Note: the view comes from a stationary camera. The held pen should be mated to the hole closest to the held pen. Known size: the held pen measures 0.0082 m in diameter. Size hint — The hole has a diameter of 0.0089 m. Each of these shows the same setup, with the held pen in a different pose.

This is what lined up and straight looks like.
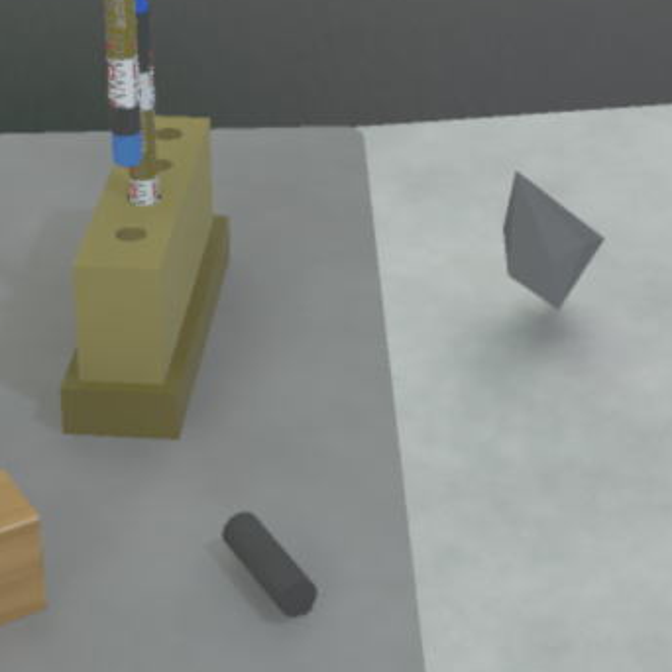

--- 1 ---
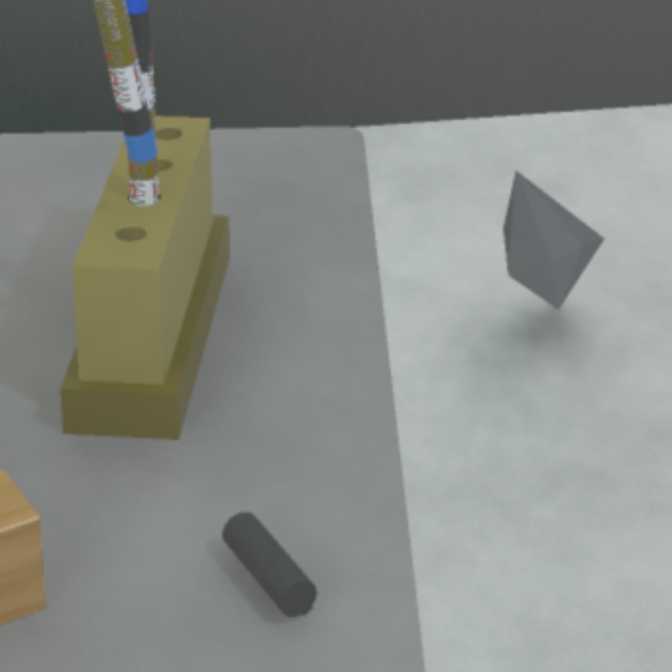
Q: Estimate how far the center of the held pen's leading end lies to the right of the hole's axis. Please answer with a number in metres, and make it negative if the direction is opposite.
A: 0.0044
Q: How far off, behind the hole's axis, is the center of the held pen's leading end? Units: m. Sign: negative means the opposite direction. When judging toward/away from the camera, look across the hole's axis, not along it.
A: 0.0020
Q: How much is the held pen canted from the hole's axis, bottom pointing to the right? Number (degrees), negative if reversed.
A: 7.9
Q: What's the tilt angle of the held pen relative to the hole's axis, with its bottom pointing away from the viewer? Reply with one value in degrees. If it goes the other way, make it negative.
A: 9.7
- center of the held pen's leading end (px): [143, 156]
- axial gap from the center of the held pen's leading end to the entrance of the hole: 0.0228 m

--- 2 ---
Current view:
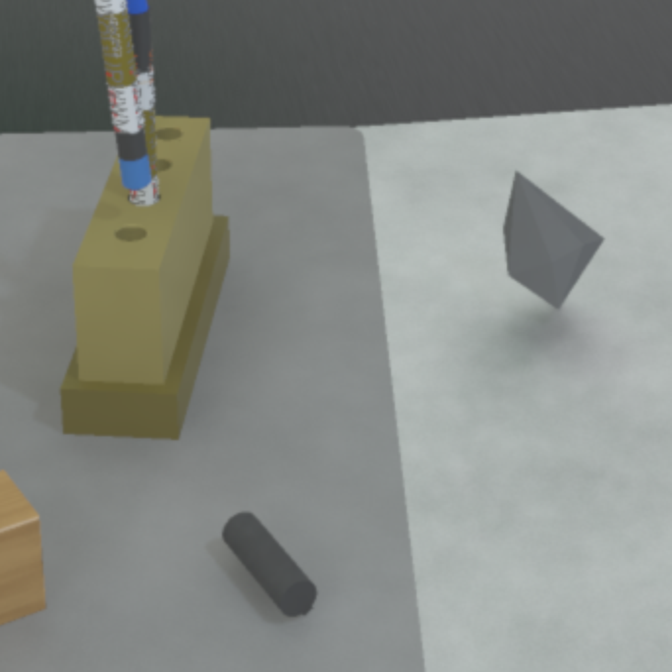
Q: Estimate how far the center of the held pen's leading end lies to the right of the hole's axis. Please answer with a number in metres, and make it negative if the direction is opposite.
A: 0.0024
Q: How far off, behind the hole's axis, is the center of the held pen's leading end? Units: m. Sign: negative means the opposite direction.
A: 0.0028
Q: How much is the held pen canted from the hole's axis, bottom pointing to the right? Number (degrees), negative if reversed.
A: 4.8
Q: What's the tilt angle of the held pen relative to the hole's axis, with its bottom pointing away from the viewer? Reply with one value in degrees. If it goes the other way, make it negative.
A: 2.2
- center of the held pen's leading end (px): [137, 184]
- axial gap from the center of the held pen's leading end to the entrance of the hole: 0.0135 m

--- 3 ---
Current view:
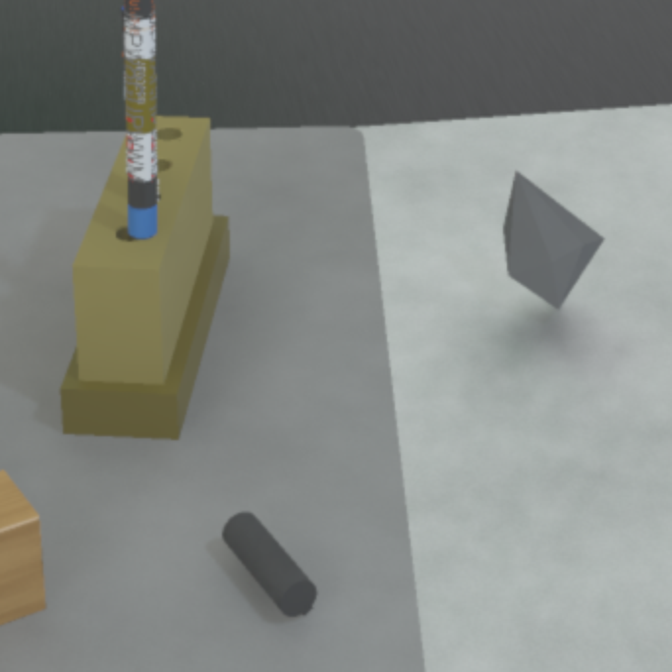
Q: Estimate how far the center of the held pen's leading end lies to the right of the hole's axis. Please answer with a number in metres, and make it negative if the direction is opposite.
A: 0.0033
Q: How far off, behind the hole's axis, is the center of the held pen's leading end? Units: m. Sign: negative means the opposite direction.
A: -0.0017
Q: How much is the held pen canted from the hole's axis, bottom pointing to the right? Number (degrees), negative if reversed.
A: -1.6
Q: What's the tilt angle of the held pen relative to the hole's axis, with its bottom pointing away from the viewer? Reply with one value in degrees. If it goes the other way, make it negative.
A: -0.8
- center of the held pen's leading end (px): [143, 234]
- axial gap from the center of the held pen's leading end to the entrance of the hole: 0.0002 m

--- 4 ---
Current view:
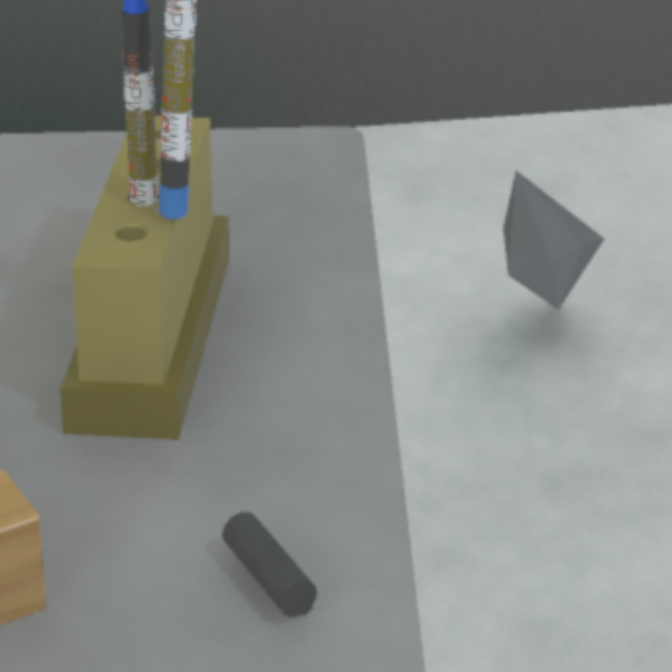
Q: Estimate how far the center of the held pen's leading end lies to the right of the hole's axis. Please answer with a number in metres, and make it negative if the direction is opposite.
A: 0.0119
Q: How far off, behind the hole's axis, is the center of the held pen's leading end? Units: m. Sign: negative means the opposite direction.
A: 0.0063
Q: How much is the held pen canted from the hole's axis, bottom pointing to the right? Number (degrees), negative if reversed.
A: -4.0
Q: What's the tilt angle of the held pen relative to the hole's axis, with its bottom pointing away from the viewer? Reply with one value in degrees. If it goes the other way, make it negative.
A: -2.1
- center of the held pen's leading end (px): [172, 214]
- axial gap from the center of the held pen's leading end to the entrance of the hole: 0.0016 m

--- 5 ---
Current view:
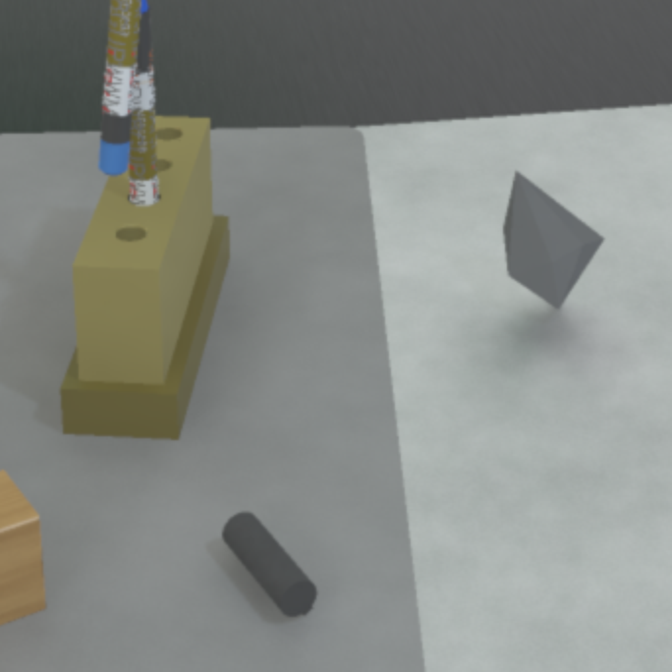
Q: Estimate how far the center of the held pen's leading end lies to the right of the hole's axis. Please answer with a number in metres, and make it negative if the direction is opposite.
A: -0.0042
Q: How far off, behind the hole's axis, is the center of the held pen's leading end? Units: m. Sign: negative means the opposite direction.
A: 0.0027
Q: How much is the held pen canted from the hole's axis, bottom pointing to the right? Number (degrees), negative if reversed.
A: -6.7
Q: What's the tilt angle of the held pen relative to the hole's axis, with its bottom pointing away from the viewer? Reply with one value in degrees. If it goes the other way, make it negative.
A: -1.6
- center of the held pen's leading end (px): [112, 170]
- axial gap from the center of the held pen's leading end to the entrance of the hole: 0.0185 m

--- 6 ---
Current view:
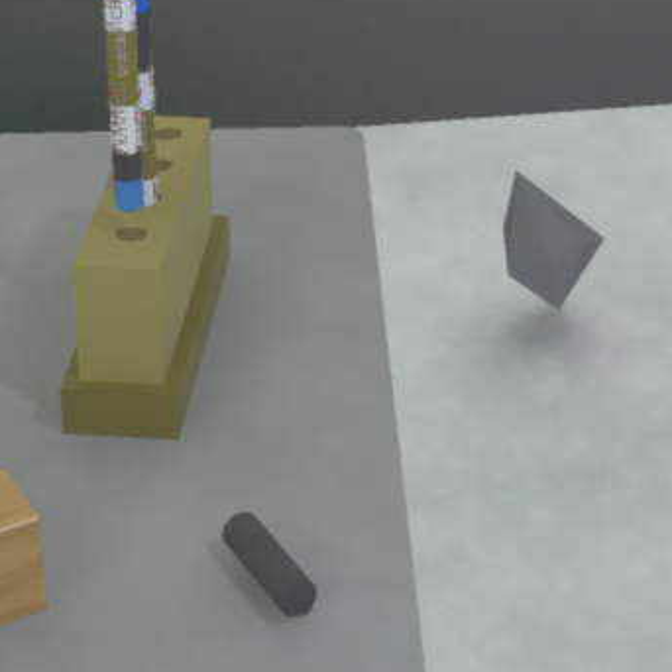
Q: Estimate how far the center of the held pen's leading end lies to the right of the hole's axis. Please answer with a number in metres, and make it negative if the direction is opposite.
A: -0.0001
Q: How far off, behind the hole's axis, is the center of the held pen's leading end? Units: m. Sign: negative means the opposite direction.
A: -0.0001
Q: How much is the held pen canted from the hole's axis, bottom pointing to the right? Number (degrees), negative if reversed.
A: 0.0
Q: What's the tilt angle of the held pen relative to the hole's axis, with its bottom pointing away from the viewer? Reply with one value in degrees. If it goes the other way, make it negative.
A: 0.0
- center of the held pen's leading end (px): [129, 207]
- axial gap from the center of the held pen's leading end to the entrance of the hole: 0.0082 m

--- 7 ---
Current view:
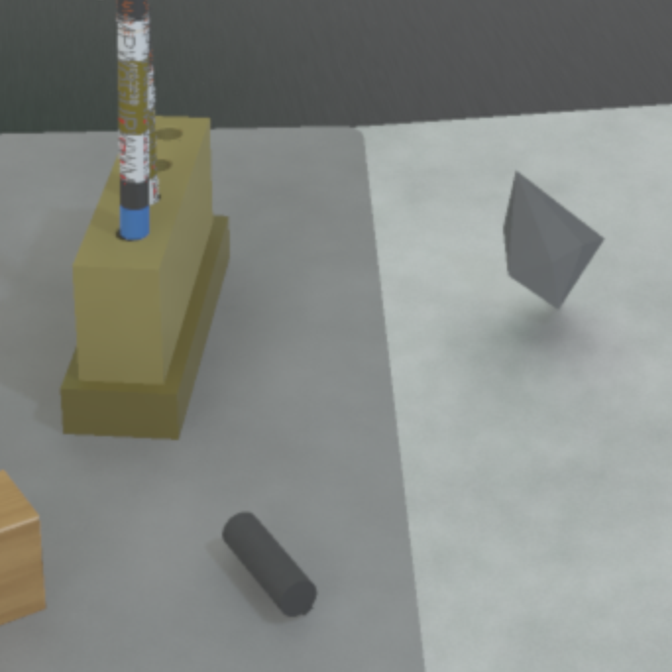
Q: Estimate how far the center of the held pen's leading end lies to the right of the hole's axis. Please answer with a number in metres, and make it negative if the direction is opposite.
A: 0.0011
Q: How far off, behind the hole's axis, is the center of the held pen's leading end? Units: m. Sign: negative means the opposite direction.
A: -0.0019
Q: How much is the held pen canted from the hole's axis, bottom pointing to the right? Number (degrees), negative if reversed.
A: -1.8
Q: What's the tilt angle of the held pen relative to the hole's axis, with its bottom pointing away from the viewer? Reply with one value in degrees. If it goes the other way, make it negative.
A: -0.1
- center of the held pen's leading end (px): [135, 234]
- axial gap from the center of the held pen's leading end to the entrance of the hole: 0.0002 m
